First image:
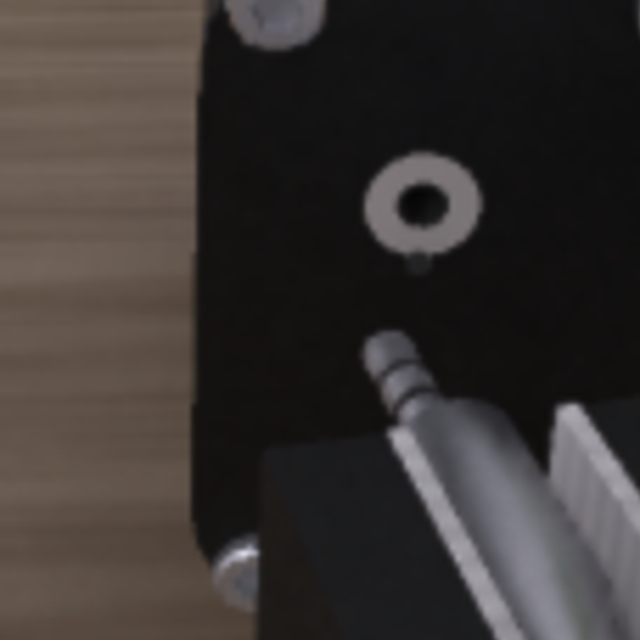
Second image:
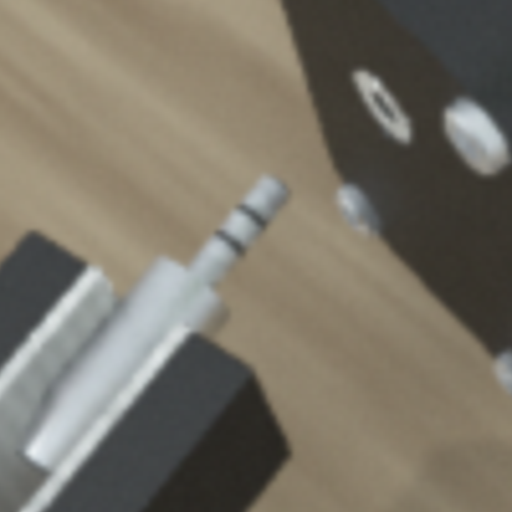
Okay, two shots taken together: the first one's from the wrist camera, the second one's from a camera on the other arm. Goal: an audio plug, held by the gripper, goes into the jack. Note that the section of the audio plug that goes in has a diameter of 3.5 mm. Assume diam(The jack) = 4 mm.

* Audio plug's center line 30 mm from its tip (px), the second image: (88, 413)
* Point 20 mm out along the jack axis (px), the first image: (440, 349)
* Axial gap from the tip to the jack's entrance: 12 mm
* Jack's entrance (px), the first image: (422, 205)
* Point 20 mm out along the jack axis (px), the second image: (223, 226)

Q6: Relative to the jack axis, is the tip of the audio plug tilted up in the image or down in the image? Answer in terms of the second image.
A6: Up

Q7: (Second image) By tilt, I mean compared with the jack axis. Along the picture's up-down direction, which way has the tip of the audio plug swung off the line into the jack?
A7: Upward
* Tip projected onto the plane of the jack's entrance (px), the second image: (371, 114)
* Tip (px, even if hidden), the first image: (384, 347)
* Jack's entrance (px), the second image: (383, 106)

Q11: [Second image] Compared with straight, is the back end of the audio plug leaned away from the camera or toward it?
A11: Toward the camera

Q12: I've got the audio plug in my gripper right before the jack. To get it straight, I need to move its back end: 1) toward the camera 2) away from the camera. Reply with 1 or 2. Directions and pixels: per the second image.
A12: 2
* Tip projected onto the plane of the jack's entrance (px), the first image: (378, 262)
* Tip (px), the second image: (278, 184)

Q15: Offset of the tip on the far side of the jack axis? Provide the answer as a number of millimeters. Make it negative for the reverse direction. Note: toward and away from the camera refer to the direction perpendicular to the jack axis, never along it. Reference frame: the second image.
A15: 6

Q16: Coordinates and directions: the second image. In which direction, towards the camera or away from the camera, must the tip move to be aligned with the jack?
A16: Towards

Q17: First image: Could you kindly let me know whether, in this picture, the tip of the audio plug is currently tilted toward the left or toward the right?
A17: The tip is tilted toward the left.

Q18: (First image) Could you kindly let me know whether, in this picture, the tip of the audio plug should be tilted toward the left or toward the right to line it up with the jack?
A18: The tip should be tilted toward the right.
